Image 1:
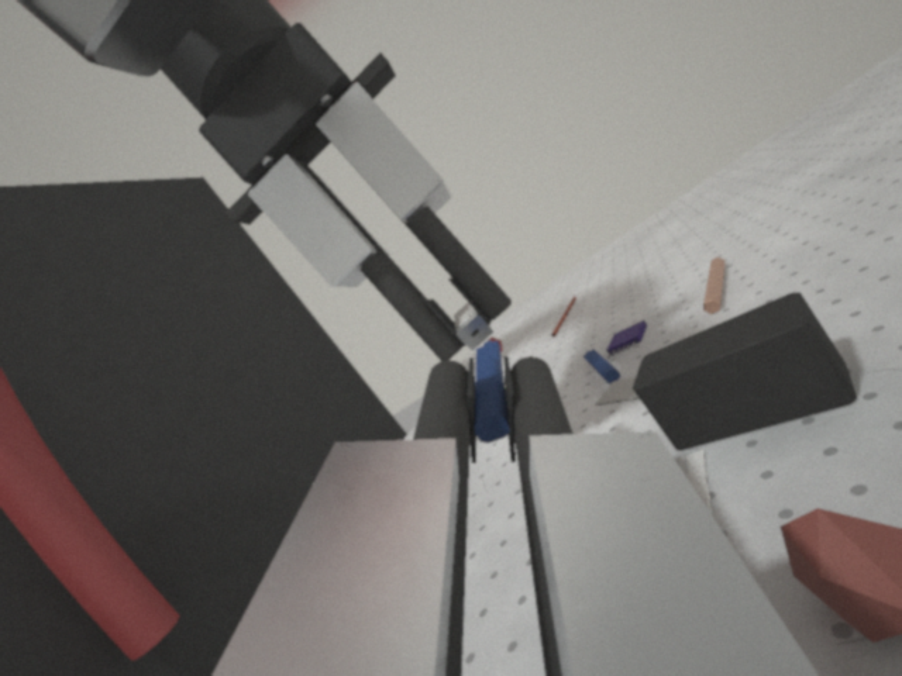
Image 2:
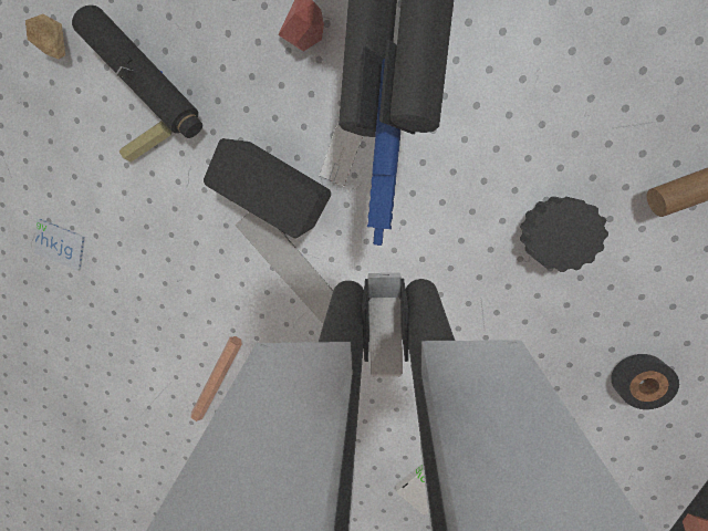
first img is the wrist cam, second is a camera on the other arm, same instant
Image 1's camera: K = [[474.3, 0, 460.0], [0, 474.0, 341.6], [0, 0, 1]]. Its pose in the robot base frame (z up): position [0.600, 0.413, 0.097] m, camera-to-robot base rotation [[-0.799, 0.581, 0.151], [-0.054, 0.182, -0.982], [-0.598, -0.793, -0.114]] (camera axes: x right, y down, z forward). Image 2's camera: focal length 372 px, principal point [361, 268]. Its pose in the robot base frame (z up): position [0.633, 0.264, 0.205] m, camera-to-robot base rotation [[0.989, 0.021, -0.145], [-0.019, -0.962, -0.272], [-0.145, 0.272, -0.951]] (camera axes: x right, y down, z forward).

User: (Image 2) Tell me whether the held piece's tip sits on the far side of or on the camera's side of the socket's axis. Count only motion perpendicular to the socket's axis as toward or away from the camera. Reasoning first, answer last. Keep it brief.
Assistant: Image 2: tip at [377, 245], socket at [384, 275]
Image 1: tip at [487, 342], socket at [475, 333]
Let g be the gap along the axis, d the offset away from image 2's camera, and s the offset to the right in image 2
s ≈ -2.2 mm
In image 2 it looks 11.2 mm out along the axis: 0.99 g + 0.16 d = 11.2
In image 1 it looks 5.0 mm out along the axis: 0.25 g + 0.87 d + 0.41 s = 5.0
Solving: g = 10.7 mm, d = 3.7 mm
Answer: Far side
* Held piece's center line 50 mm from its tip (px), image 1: [490, 403]
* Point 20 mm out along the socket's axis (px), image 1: [479, 346]
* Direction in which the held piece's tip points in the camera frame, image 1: [0.04, -0.34, 0.94]
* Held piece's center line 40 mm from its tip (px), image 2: [388, 134]
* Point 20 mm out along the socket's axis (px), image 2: [383, 220]
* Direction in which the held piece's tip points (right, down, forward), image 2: [-0.09, 0.99, 0.15]
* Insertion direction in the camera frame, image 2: [0.03, 0.99, 0.15]
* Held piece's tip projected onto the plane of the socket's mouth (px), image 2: [378, 273]
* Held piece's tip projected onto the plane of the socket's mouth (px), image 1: [485, 335]
